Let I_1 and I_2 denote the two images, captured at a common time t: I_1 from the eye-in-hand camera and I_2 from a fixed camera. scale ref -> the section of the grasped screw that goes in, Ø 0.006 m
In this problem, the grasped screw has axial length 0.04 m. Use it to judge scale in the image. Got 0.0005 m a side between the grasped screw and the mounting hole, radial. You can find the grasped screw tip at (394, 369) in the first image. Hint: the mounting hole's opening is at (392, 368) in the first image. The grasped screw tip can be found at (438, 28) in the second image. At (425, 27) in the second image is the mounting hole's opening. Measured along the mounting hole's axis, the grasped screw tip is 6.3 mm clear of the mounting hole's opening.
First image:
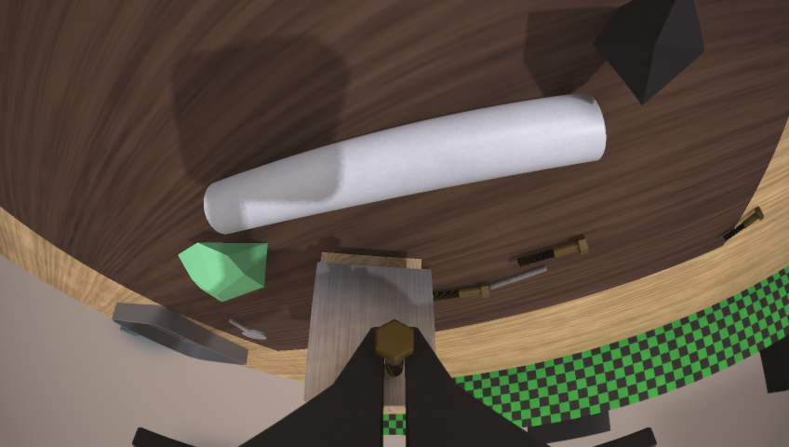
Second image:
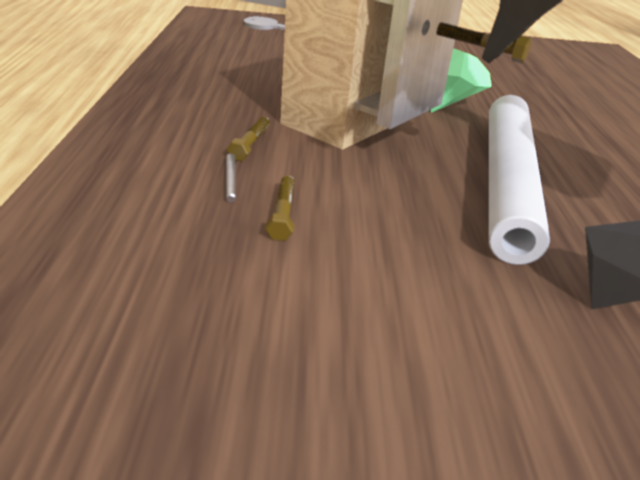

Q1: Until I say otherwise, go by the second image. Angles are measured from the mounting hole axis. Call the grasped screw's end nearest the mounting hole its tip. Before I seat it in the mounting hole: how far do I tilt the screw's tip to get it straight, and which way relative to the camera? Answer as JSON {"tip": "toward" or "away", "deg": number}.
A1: {"tip": "away", "deg": 8}

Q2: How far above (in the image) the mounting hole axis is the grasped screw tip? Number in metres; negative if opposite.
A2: 0.0011

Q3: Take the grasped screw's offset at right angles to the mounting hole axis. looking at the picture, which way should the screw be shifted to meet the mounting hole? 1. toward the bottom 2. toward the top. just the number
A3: 1
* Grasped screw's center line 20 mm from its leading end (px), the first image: (394, 356)
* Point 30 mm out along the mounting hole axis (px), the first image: (405, 352)
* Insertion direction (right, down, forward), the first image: [-0.14, 0.57, 0.81]
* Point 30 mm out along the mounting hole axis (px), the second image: (487, 44)
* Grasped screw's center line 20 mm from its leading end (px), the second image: (482, 39)
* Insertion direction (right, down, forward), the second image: [-0.77, -0.41, 0.49]
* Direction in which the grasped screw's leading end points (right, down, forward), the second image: [-0.85, -0.37, 0.37]
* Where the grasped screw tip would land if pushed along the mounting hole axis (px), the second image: (426, 25)
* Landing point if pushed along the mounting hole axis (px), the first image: (392, 371)

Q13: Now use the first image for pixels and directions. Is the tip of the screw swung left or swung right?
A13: It's swung right.
